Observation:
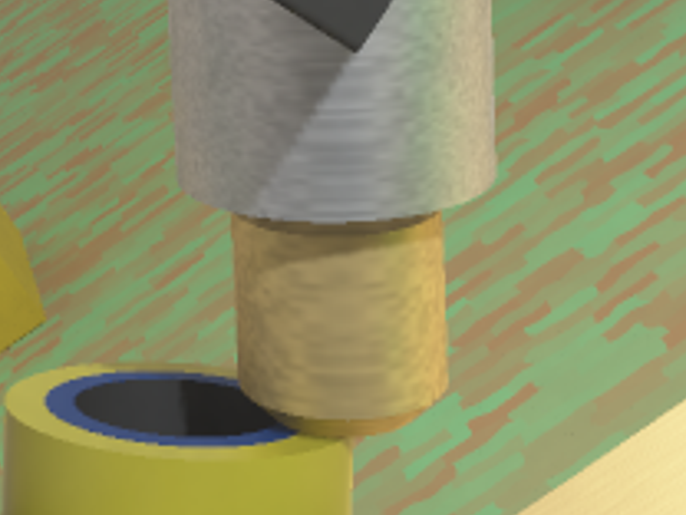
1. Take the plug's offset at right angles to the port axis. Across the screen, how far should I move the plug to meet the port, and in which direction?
9.5 mm to the left
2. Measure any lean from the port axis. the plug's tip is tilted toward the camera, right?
no
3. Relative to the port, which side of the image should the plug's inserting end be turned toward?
Left
